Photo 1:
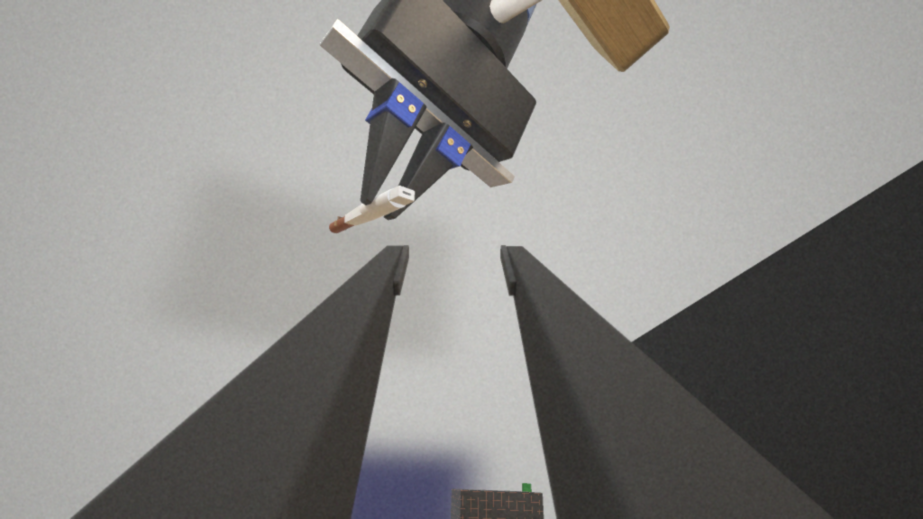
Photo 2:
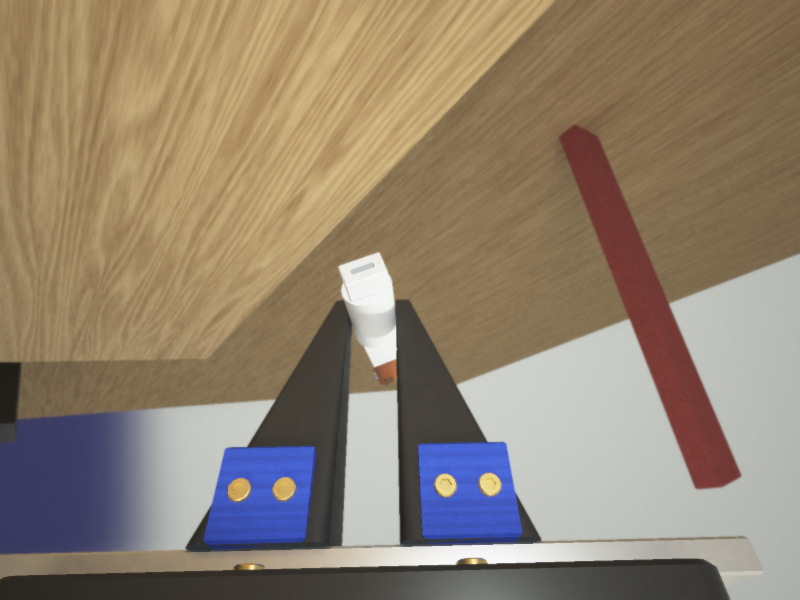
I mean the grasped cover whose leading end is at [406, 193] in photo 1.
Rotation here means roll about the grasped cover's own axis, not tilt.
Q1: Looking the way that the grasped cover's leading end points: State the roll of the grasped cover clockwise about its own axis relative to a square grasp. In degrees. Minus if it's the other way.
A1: 20
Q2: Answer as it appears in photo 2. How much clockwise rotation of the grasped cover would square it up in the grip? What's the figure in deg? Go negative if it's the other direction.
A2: 20
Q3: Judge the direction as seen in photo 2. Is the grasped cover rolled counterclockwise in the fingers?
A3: yes
